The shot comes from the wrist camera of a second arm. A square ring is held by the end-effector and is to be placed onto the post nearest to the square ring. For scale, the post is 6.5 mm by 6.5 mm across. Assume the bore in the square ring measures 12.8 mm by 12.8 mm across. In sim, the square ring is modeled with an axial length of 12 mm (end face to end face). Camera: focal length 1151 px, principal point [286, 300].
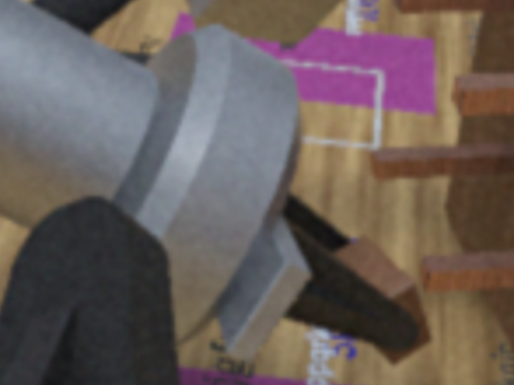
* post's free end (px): [422, 274]
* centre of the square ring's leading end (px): [398, 287]
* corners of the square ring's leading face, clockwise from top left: [363, 232], [415, 281], [433, 342], [382, 292]
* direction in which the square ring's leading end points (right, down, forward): [0.82, -0.54, 0.17]
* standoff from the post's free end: 7.4 mm
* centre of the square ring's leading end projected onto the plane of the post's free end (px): [427, 285]

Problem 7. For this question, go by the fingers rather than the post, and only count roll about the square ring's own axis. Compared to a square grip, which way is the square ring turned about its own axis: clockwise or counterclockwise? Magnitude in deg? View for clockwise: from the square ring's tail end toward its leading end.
16 degrees clockwise

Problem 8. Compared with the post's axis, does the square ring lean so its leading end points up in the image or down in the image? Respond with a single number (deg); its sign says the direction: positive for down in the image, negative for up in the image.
-29

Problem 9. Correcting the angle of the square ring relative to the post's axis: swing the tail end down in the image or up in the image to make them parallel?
up

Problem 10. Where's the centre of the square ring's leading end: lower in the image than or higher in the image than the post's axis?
lower

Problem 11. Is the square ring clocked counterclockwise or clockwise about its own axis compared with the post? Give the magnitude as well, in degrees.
1 degree clockwise

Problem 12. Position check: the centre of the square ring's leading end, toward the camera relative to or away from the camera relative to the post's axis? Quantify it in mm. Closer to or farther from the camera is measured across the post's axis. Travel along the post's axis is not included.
Can't tell exactly from this view: somewhere between 12.0 mm toward and 0.0 mm. I'd look again from closer, or from another side.
